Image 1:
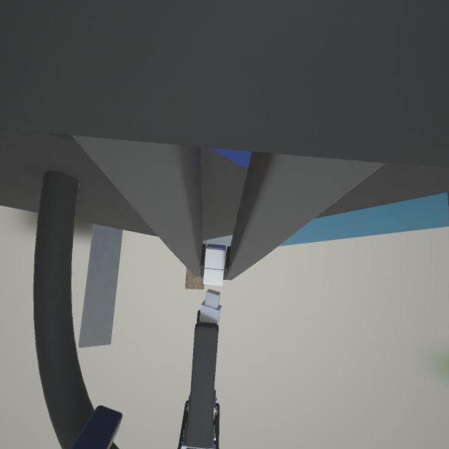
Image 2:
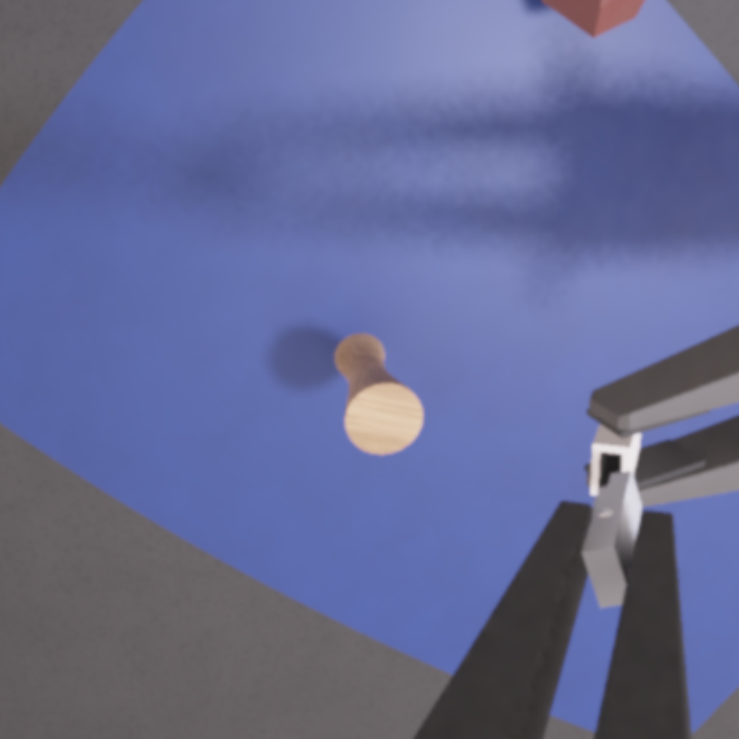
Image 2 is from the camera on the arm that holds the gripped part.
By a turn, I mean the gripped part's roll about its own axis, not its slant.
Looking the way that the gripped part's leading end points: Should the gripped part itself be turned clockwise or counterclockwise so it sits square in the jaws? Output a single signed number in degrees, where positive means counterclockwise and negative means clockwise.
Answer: -17.9
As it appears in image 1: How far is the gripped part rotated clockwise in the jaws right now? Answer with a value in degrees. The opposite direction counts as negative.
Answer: 17.9
